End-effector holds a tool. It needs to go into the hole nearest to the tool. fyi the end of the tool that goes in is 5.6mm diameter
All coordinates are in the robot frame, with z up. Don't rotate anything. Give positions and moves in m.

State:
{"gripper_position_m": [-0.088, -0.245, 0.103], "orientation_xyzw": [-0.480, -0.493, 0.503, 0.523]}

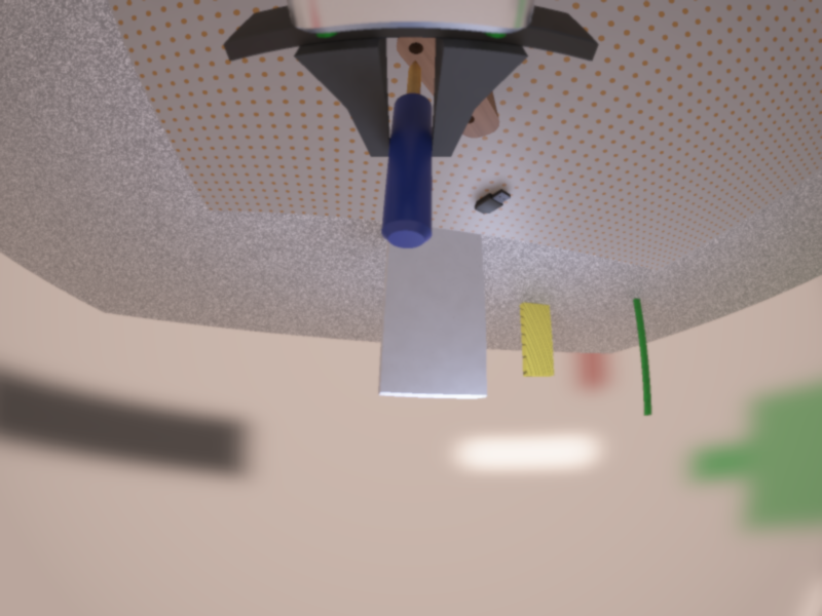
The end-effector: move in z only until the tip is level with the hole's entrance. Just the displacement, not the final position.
[0.000, 0.000, -0.013]

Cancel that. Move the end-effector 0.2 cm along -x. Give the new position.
[-0.090, -0.245, 0.103]

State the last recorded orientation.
[-0.480, -0.493, 0.503, 0.523]
